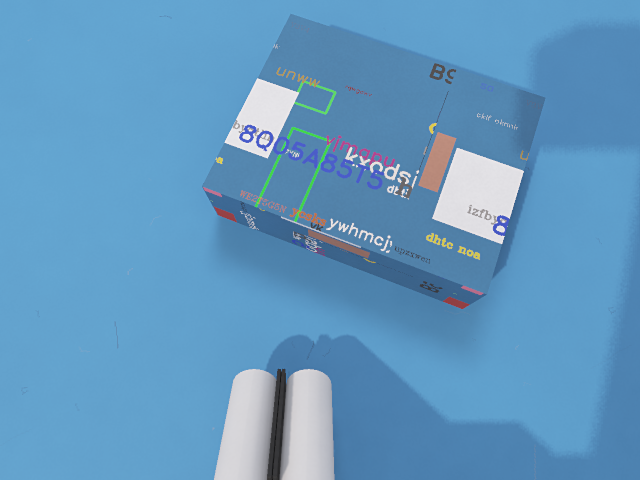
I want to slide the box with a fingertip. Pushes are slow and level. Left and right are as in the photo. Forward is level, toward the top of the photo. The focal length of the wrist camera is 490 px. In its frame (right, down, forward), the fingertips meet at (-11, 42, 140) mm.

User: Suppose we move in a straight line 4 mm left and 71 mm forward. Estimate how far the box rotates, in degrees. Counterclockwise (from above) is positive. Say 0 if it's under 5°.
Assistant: -25

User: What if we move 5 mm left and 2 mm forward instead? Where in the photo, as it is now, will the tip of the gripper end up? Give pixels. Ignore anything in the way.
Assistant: (266, 379)
